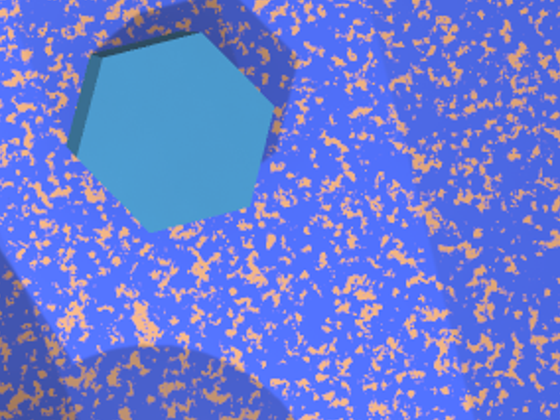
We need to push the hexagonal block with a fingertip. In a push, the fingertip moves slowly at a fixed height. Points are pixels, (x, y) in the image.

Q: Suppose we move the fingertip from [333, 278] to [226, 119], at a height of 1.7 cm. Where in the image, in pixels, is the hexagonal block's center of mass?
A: [166, 126]

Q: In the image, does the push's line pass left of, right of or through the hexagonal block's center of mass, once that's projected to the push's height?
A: Right of it

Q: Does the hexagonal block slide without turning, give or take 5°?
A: No
